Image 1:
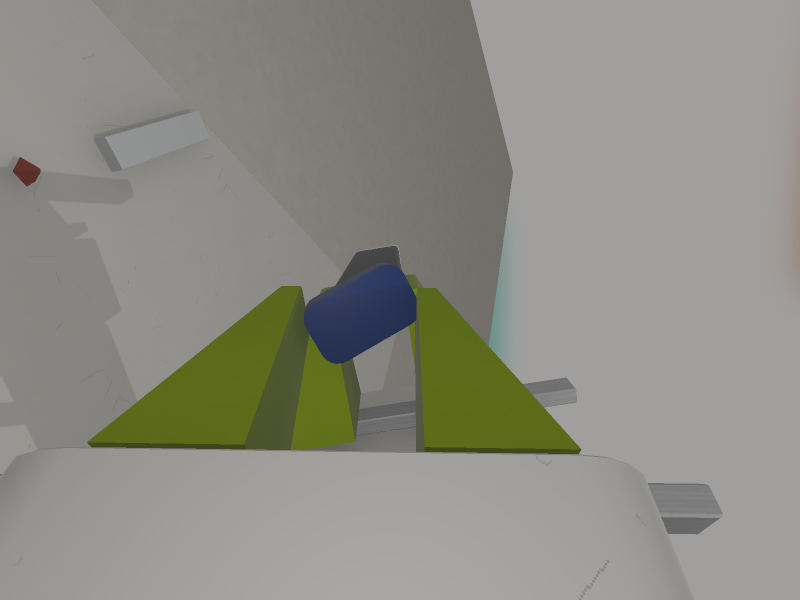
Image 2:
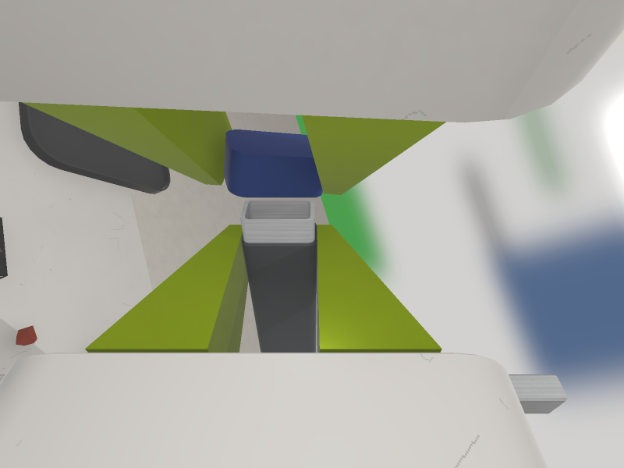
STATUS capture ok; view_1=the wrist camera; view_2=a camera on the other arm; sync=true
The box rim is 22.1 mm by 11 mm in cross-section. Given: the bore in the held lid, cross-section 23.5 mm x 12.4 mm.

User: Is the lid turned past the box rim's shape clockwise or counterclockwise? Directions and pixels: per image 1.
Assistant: counterclockwise
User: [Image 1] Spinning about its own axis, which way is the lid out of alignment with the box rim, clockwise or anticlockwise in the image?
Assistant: It's out anticlockwise.
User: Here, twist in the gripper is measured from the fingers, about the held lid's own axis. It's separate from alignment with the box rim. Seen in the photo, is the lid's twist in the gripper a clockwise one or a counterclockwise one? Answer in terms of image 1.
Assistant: It's a counterclockwise twist.
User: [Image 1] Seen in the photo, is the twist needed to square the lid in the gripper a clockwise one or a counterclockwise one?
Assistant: It's a clockwise twist.
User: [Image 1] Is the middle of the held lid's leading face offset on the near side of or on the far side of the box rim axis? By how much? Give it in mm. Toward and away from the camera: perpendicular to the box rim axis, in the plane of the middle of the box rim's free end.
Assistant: near side, 3 mm
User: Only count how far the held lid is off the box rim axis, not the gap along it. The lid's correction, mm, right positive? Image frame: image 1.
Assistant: 3 mm
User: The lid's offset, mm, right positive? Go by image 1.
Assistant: -3 mm
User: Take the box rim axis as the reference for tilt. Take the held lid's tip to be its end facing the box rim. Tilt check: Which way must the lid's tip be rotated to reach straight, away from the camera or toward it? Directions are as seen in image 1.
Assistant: The tip must be rotated 9° toward the camera.
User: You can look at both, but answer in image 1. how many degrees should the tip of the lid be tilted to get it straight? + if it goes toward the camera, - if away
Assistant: +9°
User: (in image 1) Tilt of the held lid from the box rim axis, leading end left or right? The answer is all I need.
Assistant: left
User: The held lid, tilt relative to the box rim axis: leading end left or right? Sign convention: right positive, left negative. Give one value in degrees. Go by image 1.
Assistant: -8
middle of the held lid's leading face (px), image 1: (358, 307)
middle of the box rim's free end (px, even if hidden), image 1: (366, 311)
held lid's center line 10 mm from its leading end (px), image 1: (362, 312)
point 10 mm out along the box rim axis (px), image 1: (364, 321)
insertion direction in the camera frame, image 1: [-0.02, -0.24, 0.97]
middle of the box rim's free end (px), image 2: (278, 209)
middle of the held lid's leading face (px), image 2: (273, 183)
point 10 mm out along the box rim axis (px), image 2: (276, 181)
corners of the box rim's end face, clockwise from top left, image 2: (245, 199), (314, 199), (314, 220), (239, 220)
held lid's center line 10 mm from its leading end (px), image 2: (278, 152)
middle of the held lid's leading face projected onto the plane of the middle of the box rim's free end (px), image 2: (275, 203)
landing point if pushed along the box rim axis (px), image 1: (360, 301)
